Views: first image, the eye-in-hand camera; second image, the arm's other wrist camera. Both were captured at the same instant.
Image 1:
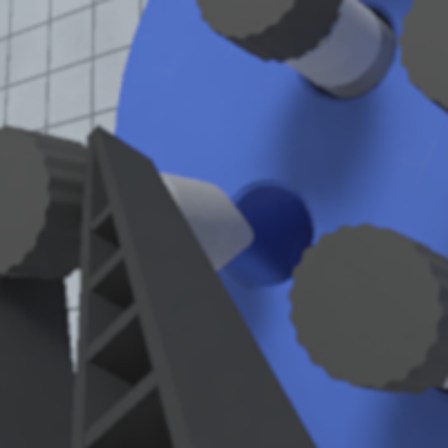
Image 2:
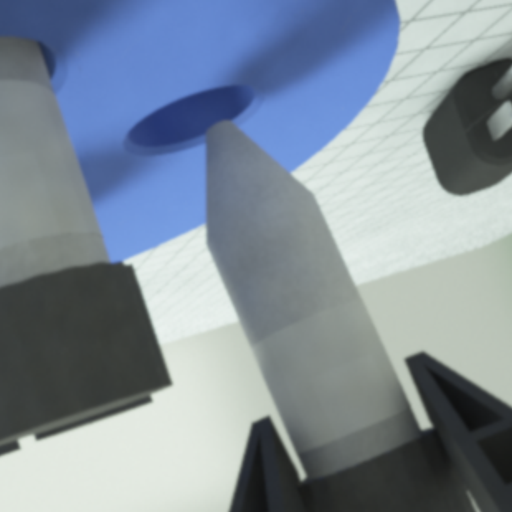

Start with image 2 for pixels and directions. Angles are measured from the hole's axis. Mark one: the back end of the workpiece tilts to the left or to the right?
right
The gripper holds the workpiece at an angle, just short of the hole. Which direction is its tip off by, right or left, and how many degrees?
Left, 5 degrees
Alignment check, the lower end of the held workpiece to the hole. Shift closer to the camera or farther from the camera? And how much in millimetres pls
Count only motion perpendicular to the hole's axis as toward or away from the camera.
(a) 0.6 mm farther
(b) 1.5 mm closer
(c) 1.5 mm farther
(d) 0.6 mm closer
b
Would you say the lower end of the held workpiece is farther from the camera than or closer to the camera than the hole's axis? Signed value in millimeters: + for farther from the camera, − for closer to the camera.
1.5
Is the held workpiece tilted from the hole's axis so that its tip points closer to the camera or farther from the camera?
Farther
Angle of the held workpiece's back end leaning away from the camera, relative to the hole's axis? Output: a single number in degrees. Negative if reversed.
-4
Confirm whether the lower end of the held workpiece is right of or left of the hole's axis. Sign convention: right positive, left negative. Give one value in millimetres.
3.2
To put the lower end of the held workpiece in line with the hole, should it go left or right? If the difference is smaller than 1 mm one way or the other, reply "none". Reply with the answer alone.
Left
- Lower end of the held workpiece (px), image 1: [243, 235]
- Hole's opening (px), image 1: [263, 234]
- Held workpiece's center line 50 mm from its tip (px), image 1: [70, 209]
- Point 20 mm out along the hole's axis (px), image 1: [207, 213]
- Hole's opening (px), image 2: [193, 122]
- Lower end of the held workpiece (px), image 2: [219, 128]
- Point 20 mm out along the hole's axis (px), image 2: [237, 250]
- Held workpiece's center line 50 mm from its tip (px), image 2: [357, 440]
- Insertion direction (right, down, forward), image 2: [-0.32, -0.95, 0.06]
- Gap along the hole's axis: 1.6 mm
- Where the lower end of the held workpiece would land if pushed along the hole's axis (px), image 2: [215, 118]
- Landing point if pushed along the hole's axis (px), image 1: [247, 237]
